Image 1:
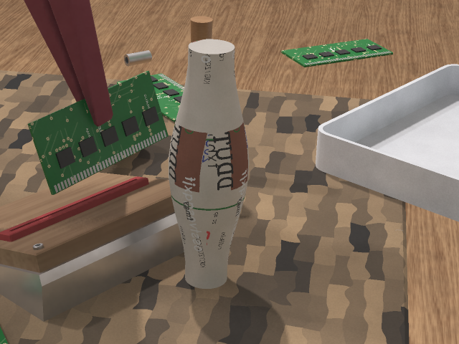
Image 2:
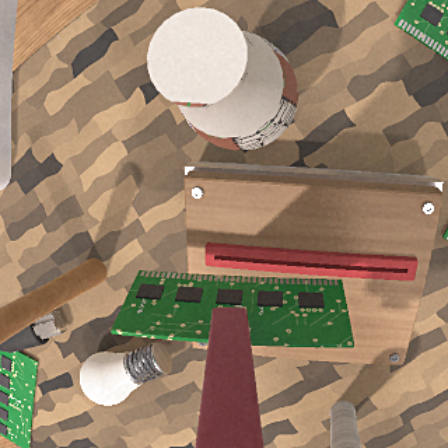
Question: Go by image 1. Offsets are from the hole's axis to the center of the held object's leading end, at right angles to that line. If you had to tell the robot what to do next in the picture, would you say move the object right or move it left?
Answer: I'd say move it left.
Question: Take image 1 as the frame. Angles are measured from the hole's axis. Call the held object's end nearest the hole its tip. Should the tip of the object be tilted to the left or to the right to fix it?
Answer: The tip should be tilted to the left.
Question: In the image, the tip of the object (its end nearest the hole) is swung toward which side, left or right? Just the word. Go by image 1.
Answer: right
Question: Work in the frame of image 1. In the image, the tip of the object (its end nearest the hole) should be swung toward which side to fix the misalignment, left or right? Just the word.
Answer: left
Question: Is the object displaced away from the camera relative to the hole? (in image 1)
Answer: Yes
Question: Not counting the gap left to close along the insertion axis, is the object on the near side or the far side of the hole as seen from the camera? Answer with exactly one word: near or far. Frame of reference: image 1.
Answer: far
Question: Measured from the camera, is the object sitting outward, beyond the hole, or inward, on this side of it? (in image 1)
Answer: Outward
